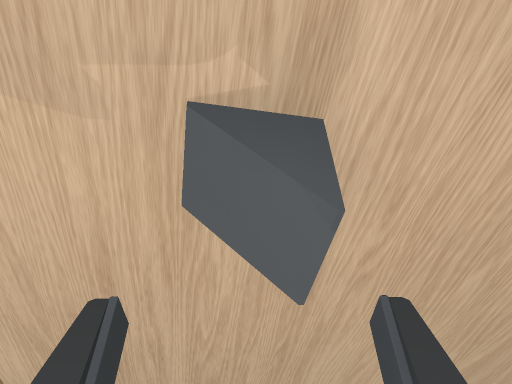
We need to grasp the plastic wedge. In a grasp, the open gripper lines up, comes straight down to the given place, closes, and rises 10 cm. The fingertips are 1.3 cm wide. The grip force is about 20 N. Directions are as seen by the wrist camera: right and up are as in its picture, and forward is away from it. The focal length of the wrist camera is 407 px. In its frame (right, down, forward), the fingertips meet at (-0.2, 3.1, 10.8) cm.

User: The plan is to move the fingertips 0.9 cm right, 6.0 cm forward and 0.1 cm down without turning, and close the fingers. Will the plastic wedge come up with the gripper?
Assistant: No

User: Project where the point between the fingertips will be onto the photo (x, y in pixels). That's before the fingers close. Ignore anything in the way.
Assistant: (273, 268)

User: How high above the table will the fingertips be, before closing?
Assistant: 2.4 cm

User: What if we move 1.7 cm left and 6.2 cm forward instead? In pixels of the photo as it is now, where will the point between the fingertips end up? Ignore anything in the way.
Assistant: (210, 267)

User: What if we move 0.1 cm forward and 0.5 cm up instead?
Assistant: (249, 291)

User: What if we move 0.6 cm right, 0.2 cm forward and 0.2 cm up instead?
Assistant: (270, 298)

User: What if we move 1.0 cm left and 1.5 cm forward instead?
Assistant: (216, 294)
